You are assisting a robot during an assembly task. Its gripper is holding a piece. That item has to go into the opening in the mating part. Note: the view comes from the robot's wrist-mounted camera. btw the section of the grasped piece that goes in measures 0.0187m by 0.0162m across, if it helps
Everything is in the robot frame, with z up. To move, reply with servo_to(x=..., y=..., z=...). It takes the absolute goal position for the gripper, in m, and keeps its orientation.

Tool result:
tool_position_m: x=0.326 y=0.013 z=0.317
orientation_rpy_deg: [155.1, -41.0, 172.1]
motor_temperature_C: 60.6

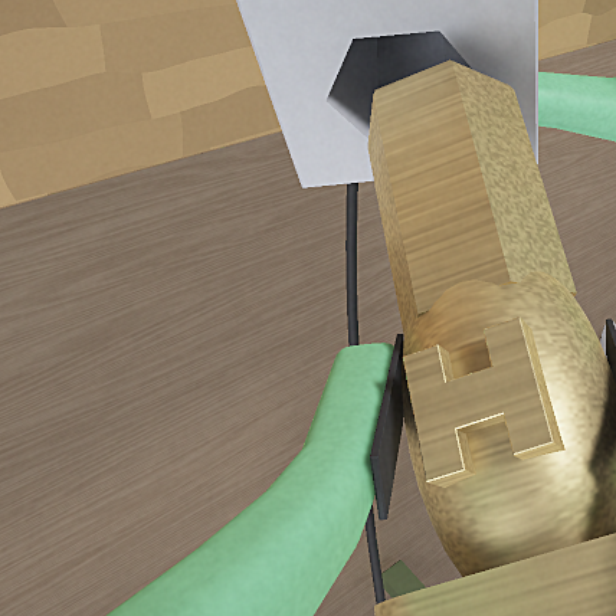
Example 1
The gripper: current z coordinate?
0.317 m
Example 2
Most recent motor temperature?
60.6 C
